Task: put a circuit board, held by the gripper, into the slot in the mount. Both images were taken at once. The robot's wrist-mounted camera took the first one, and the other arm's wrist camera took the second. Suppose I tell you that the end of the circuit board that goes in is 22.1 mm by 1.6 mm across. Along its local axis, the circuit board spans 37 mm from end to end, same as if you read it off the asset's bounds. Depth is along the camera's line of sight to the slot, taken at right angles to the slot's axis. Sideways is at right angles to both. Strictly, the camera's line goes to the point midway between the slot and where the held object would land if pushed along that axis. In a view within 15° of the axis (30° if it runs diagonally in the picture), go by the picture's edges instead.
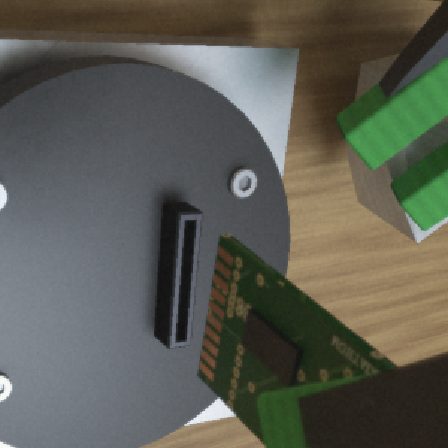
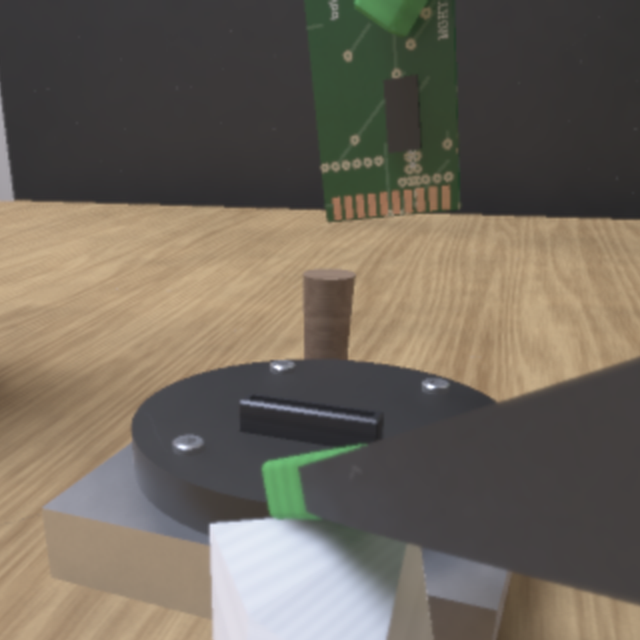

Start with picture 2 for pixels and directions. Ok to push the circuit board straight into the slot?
No. Tilt the circuit board's rear end 8.3° right, pivoting on its tip. Move the circuit board 12.0 mm left and 10.0 mm to the near side. Then slide it straight in.
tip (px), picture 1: [211, 307]
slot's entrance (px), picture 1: [185, 283]
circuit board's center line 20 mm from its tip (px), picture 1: [297, 385]
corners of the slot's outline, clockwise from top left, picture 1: [184, 219], [196, 219], [186, 341], [174, 343]
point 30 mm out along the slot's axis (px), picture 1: [278, 351]
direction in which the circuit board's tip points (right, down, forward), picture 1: [-0.51, -0.56, 0.65]
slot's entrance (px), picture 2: [310, 405]
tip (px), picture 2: [391, 216]
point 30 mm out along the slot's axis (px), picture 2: [316, 228]
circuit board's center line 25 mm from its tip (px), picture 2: [380, 47]
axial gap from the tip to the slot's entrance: 30.6 mm
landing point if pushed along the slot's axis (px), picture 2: [378, 389]
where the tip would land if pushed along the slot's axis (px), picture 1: [121, 239]
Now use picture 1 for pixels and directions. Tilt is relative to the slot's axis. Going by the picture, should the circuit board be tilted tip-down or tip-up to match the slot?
tip-down
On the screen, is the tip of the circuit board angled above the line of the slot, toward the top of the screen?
Yes
